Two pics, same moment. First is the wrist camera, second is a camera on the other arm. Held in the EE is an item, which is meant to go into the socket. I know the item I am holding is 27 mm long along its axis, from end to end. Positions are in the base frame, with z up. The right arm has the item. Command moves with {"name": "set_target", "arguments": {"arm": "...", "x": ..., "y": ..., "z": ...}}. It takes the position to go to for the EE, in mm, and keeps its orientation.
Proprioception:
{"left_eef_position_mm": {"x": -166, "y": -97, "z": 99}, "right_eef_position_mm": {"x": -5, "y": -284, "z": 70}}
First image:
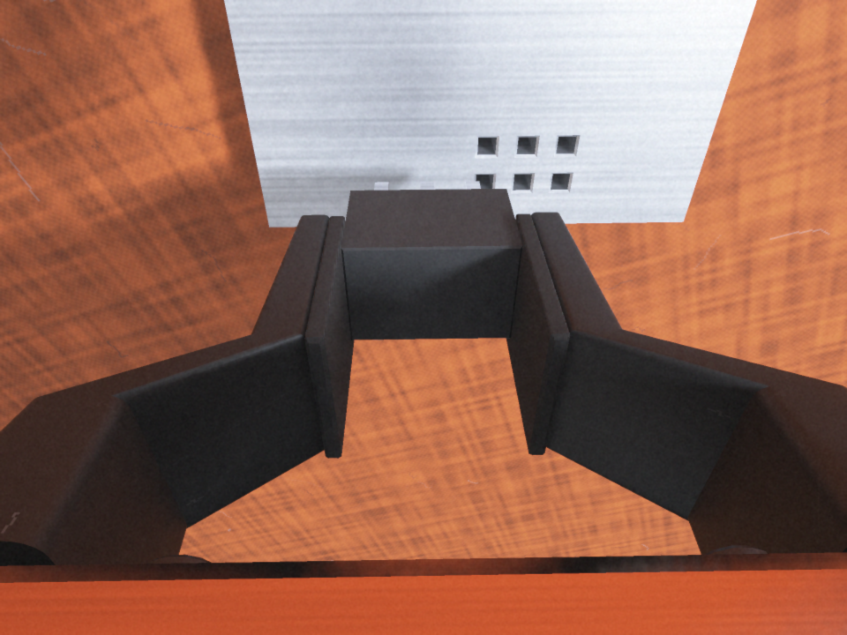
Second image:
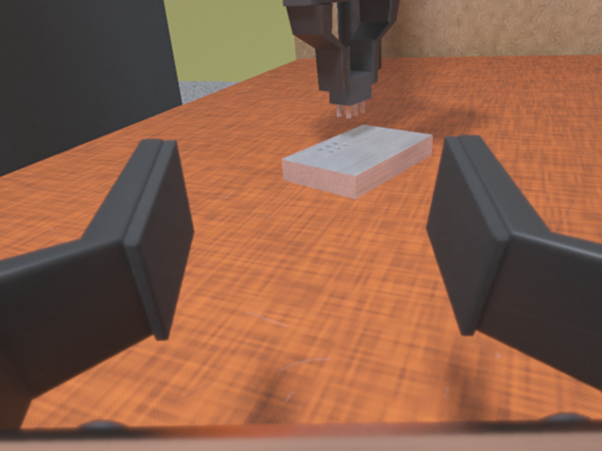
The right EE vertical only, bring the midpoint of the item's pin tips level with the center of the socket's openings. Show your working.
Now at {"x": -5, "y": -284, "z": 70}
Move by {"x": 0, "y": 0, "z": -17}
x: -5 + 0 = -5
y: -284 + 0 = -284
z: 70 - 17 = 53
So: {"name": "set_target", "arguments": {"arm": "right", "x": -5, "y": -284, "z": 53}}
